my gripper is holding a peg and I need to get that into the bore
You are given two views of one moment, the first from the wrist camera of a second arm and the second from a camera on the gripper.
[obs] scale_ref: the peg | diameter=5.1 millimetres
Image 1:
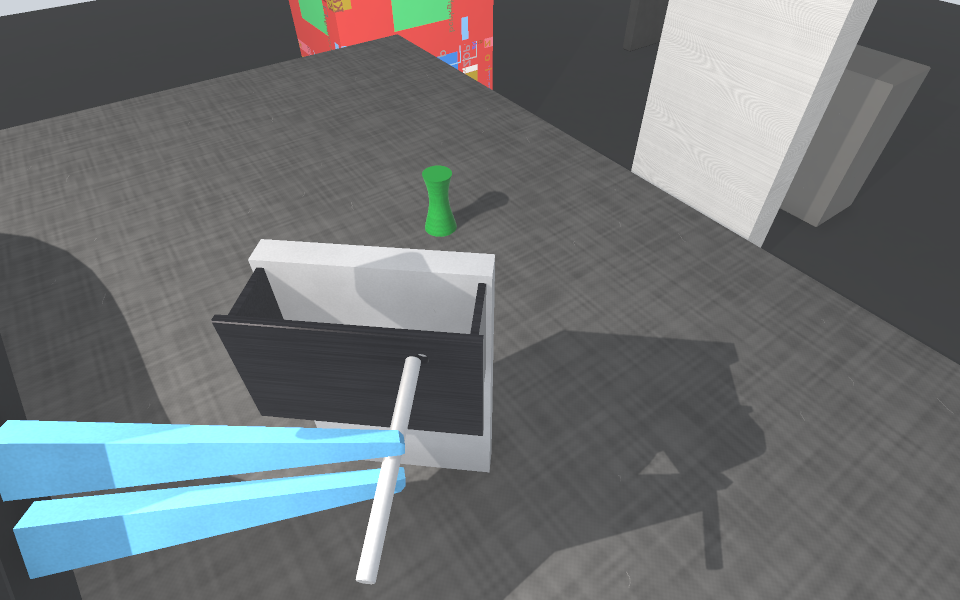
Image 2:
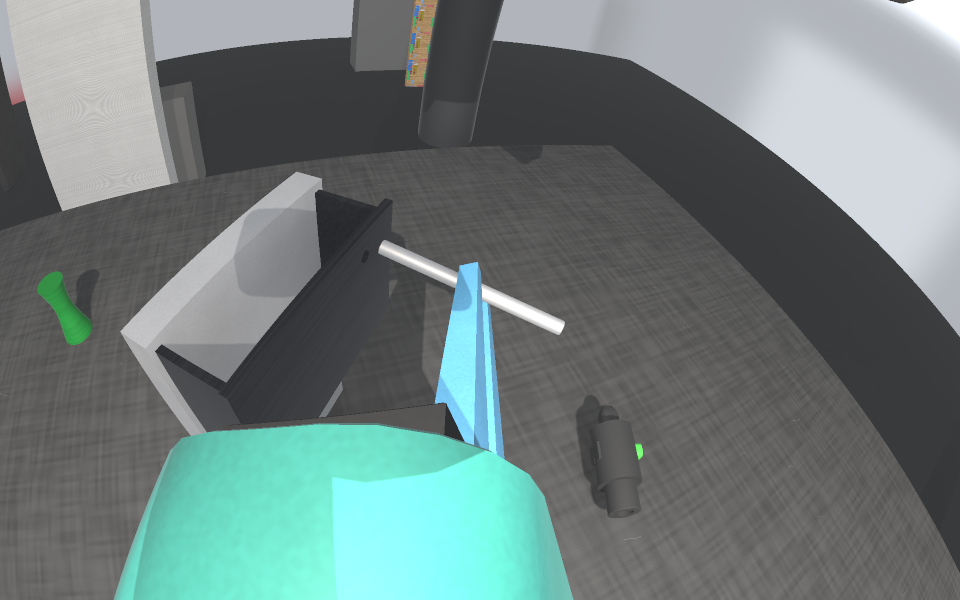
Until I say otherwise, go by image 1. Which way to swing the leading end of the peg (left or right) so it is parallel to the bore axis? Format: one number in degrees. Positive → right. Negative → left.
1.4

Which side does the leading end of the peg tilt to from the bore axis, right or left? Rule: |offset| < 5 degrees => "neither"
neither
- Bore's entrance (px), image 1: (421, 359)
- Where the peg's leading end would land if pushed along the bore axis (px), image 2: (364, 240)

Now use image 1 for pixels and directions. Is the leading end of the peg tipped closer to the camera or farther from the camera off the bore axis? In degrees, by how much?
Closer, 6.9 degrees

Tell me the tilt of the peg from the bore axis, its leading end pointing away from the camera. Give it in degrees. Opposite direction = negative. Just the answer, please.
-6.9
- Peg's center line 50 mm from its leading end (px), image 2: (518, 308)
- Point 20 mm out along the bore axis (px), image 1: (410, 407)
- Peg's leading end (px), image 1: (413, 360)

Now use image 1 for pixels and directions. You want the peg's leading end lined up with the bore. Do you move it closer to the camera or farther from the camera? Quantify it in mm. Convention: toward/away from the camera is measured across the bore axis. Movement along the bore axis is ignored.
Farther, 7.4 mm

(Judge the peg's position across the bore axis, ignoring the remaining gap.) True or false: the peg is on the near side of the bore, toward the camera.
True
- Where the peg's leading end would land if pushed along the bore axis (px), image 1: (417, 344)
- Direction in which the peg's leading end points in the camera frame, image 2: [-0.91, -0.41, 0.02]
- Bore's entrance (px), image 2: (365, 256)
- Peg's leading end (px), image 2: (381, 246)
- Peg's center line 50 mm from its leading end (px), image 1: (379, 517)

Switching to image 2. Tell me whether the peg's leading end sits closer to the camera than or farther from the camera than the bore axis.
Closer

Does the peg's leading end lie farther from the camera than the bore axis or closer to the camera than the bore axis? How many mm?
Closer, 5.9 mm
